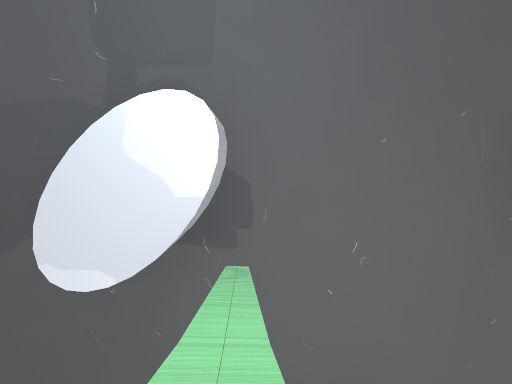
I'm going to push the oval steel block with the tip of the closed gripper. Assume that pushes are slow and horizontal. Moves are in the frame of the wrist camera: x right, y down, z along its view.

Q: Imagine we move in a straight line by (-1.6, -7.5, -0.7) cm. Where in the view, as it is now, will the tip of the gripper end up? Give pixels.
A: (202, 122)

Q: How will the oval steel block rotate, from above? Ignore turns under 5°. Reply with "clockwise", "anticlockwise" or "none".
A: anticlockwise
